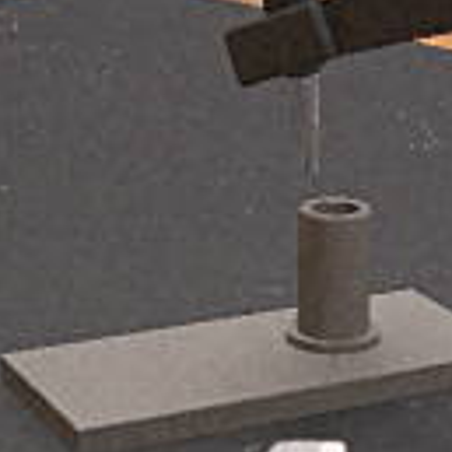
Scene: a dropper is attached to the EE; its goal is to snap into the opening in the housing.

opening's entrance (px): (335, 207)
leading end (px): (312, 179)
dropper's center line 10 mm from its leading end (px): (306, 127)
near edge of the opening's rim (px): (335, 214)
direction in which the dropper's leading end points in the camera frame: [0.07, 0.86, 0.51]
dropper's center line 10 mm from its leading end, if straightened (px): (313, 122)
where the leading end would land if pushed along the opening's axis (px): (311, 203)
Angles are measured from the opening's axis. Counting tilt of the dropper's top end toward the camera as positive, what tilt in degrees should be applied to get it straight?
-13°
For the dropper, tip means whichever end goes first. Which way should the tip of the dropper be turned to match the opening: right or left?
Left
